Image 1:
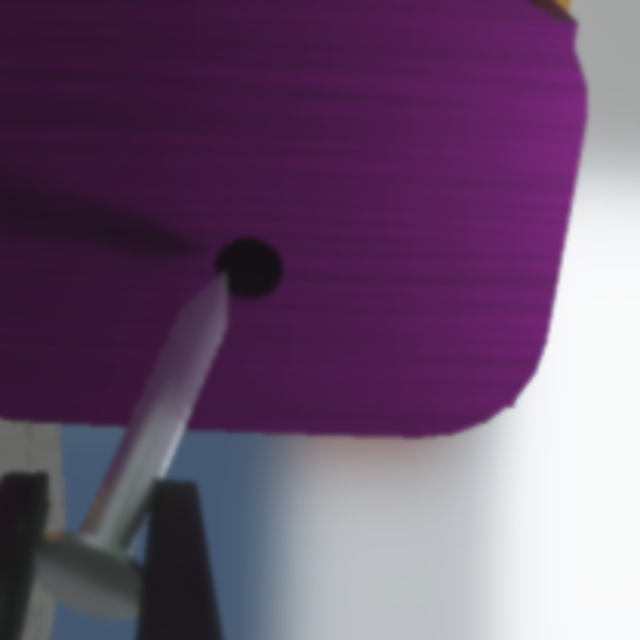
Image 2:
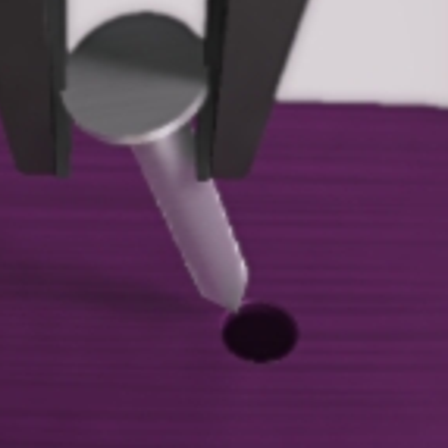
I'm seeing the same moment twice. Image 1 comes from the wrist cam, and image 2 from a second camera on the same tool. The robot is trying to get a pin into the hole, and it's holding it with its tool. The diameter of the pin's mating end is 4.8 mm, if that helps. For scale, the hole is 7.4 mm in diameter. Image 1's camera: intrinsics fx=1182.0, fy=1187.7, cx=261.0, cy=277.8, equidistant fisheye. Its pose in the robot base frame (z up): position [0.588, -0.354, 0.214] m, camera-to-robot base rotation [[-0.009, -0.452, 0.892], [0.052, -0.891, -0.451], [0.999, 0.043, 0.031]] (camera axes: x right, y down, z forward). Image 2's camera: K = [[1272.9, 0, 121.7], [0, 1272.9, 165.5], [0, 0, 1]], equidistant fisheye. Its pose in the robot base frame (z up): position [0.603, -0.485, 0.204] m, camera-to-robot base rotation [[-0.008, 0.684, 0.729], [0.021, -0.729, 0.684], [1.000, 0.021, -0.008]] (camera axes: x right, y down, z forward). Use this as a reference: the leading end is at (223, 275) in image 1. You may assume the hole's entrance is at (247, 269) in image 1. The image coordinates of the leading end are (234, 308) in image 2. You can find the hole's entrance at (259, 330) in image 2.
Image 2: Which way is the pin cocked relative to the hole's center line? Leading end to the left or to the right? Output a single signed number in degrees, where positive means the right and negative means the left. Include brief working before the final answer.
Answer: Leading end at (234, 308)
30 mm back along its center line: (169, 154)
If it were straight, that would be at (262, 81)
The difference has a component of 80.6 px to the left
At about 12.8 px/mm, that's 80.6 / 12.8 = 6.3 mm
Its back end leans asin(6.3 / 30) = 12° that way, so its leading end points to the right
So: 12

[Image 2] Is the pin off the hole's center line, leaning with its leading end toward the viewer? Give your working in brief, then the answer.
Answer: Leading end at (234, 308)
30 mm back along its center line: (169, 154)
If it were straight, that would be at (262, 81)
The difference has a component of 69.0 px toward the viewer
At about 9.0 px/mm, that's 69.0 / 9.0 = 7.7 mm
Its back end leans asin(7.7 / 30) = 15° that way, so its leading end points away from the viewer
So: No

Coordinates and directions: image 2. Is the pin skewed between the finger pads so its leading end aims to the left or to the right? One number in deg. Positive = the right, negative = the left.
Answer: 14
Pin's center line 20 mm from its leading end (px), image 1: (165, 404)
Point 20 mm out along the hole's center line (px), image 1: (246, 364)
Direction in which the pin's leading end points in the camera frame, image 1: [0.25, -0.61, 0.75]
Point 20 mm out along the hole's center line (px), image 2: (279, 195)
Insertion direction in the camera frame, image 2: [-0.01, 0.68, 0.73]
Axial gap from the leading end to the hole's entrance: 2.8 mm
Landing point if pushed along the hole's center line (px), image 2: (232, 325)
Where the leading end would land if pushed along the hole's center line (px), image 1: (223, 263)

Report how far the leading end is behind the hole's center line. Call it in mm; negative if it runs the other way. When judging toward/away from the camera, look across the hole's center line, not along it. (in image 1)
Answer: -0.6

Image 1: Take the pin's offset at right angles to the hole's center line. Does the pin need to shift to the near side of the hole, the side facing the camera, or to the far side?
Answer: far

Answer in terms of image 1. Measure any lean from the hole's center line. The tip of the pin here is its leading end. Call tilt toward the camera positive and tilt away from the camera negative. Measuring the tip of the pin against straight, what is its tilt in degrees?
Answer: +13°

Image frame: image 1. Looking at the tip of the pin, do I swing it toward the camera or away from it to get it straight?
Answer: Away
